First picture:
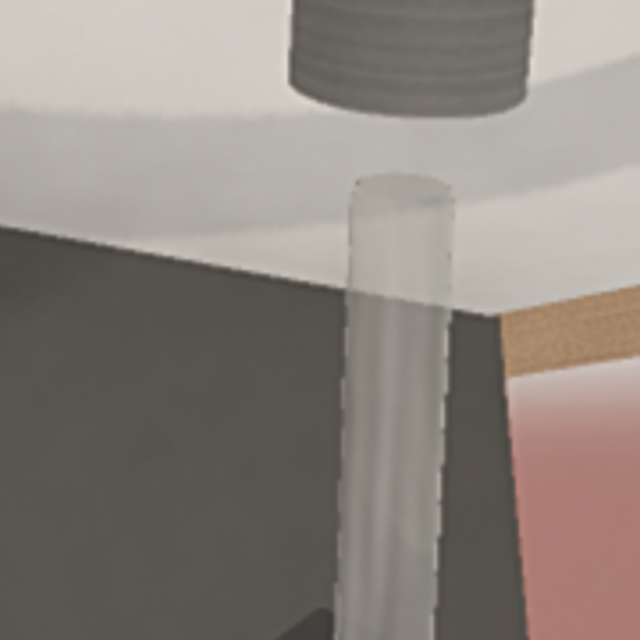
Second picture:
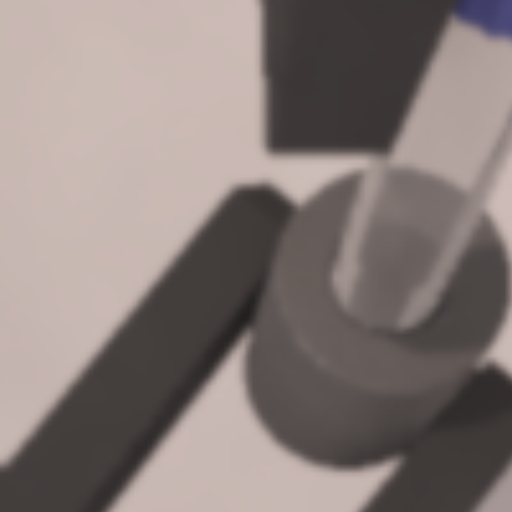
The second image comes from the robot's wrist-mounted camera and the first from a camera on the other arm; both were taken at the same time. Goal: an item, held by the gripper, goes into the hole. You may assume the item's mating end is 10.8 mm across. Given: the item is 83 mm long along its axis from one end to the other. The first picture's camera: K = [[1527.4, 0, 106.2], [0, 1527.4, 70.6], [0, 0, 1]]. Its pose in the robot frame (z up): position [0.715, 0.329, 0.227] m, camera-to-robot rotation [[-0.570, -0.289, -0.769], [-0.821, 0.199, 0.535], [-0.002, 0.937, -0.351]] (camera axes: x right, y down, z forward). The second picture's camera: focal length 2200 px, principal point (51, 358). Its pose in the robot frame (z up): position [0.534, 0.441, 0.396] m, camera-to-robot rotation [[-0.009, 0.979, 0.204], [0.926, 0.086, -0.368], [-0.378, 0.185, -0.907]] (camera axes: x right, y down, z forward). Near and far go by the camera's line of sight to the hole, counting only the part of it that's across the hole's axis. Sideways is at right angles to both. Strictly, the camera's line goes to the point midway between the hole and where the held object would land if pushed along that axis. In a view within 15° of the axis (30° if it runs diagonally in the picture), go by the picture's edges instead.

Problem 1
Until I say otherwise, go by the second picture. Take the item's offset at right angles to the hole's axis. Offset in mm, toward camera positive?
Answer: 4.2 mm

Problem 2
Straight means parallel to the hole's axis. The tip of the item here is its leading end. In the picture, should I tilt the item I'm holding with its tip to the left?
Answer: Yes
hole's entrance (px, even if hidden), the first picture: (405, 89)
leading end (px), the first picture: (402, 186)
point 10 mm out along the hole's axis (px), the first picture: (398, 179)
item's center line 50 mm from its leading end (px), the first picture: (384, 616)
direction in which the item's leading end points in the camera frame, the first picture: [0.00, -0.98, -0.21]
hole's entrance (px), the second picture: (395, 276)
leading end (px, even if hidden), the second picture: (386, 281)
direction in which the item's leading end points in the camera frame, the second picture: [0.03, 0.26, 0.97]
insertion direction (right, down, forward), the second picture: [0.00, 0.26, 0.97]
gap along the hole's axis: 9.4 mm
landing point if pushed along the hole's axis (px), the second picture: (372, 307)
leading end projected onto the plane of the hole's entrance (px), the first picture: (409, 99)
